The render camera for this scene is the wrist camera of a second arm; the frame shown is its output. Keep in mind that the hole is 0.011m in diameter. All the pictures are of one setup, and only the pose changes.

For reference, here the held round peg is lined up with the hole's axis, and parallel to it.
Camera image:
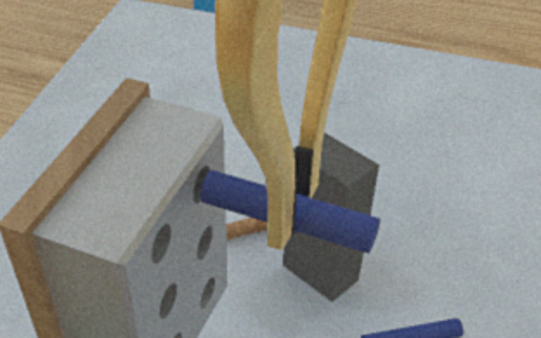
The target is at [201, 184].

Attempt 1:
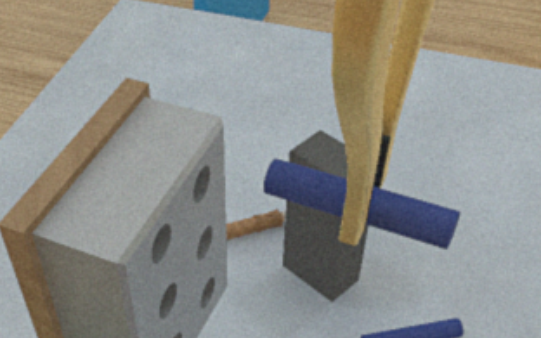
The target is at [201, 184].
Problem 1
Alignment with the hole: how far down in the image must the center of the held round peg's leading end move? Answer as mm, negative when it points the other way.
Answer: 7.3

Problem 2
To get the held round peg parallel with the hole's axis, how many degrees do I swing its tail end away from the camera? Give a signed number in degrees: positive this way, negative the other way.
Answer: 3

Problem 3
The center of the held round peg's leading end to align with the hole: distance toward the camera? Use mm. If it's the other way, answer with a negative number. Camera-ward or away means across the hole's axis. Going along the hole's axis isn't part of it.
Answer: -6.2

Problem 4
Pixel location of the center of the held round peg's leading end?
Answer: [271, 176]

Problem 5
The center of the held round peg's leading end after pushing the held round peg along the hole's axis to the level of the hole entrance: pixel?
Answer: [201, 156]

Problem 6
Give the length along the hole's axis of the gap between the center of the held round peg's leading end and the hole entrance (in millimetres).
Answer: 19.9

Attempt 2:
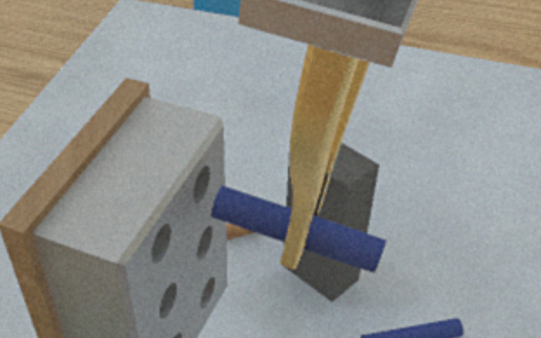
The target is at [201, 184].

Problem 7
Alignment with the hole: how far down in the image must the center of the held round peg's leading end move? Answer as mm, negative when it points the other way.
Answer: -3.2

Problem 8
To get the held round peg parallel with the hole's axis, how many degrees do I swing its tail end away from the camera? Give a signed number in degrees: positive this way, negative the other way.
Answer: -8

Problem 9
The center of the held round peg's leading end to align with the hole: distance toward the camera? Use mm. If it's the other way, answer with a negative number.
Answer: 4.2

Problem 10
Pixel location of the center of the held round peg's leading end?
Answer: [217, 201]

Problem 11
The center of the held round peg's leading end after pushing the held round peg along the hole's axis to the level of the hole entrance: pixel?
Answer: [203, 197]

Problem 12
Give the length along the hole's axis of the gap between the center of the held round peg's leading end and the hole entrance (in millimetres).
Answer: 4.3

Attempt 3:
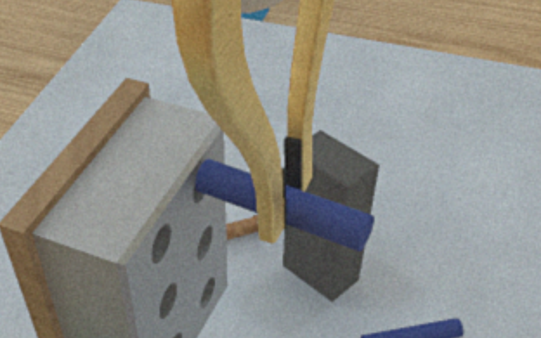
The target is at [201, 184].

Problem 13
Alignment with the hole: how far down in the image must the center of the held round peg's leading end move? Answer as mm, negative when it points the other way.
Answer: 2.6

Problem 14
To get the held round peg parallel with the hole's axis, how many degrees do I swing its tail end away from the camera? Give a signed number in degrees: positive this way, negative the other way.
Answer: 5

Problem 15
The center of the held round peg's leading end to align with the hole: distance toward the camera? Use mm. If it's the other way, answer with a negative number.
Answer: -2.7

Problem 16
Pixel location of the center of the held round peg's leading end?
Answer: [204, 175]

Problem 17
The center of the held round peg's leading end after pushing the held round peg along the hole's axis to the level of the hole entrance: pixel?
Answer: [201, 174]

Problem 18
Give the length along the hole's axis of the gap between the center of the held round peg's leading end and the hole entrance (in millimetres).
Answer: 0.9

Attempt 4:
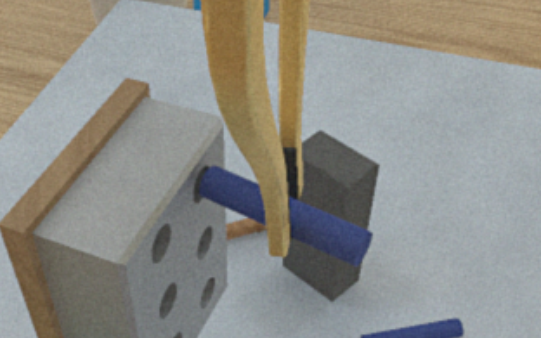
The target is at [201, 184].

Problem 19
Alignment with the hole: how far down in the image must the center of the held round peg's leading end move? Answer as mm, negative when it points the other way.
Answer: 1.4

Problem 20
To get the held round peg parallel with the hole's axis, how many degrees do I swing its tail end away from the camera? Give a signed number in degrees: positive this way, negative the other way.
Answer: 6

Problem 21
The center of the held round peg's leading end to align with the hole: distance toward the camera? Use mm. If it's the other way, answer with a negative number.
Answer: 1.0

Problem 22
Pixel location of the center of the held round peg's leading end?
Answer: [209, 181]

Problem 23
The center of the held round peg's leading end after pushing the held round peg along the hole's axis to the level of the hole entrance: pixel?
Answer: [204, 180]

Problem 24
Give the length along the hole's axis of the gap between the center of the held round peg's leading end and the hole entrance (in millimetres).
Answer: 1.5

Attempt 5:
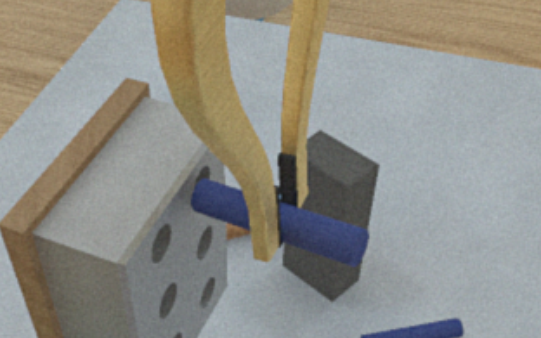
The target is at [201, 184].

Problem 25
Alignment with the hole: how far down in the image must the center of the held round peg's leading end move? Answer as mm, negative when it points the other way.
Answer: -2.9

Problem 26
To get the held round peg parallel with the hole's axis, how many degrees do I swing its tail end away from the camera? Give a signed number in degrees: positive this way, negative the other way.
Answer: 11

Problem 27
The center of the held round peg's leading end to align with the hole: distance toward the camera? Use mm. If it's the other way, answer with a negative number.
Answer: -3.5

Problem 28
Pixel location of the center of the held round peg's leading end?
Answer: [201, 195]

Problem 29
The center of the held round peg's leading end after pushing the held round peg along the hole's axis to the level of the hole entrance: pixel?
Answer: [194, 193]

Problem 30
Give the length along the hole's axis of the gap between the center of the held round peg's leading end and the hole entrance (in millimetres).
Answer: 2.0

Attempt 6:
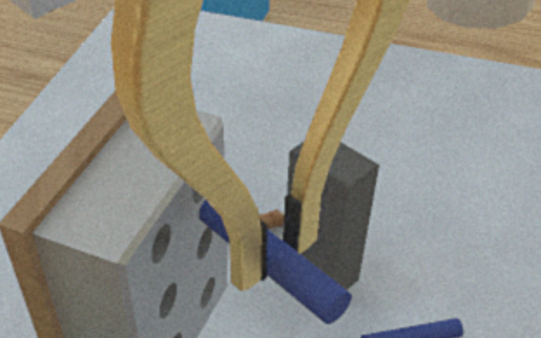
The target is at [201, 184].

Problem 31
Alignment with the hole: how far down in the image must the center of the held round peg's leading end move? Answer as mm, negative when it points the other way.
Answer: -5.2

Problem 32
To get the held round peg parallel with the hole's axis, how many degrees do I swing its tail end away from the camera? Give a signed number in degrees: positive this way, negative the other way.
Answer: 17

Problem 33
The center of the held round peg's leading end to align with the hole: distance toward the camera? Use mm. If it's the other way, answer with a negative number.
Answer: -1.0

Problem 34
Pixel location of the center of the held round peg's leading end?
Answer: [211, 207]

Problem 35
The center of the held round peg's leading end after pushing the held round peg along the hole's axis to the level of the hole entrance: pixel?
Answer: [195, 202]

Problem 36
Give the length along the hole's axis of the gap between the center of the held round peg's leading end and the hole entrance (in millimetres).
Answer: 5.1

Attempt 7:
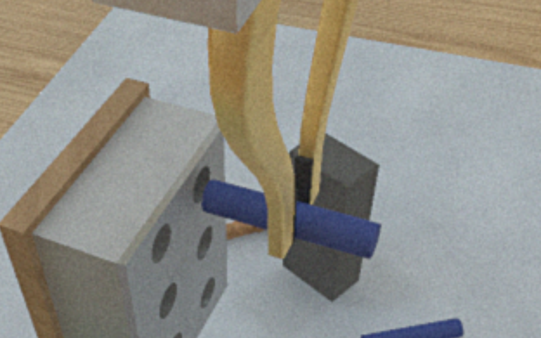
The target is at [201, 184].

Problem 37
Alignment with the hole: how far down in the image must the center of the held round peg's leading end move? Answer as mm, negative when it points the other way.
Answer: -2.3

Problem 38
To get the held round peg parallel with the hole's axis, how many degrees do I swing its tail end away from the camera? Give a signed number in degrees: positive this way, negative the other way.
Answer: 1

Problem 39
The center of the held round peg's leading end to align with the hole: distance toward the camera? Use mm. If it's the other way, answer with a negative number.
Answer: 1.2

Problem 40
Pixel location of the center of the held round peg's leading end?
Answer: [208, 195]

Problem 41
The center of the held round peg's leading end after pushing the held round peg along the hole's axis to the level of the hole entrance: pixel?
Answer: [200, 193]

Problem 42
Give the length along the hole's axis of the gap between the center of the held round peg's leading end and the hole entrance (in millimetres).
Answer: 2.5
